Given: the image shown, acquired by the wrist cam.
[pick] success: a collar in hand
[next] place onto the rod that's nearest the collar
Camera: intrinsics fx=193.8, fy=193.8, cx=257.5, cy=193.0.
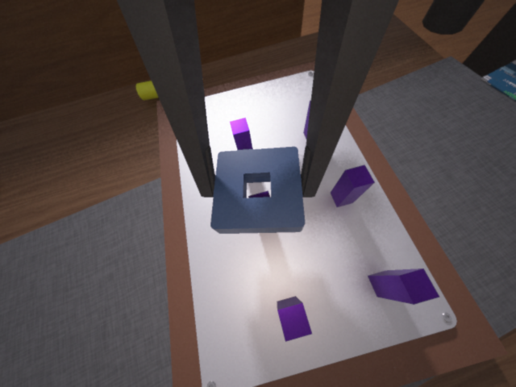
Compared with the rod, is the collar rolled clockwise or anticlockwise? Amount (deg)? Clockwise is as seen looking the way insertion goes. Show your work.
Across its lower end, its midline runs from (220, 195) to (299, 191)
Matched to the rod, that would run from (220, 204) to (297, 182)
So it's rolled about 14° clockwise
Answer: 14° clockwise
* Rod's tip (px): (260, 202)
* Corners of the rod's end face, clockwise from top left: (248, 195), (268, 190), (274, 209), (253, 215)
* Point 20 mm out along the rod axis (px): (258, 188)
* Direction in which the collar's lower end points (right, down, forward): [0.11, 0.40, 0.91]
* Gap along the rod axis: 11.8 mm
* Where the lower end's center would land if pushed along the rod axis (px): (260, 201)
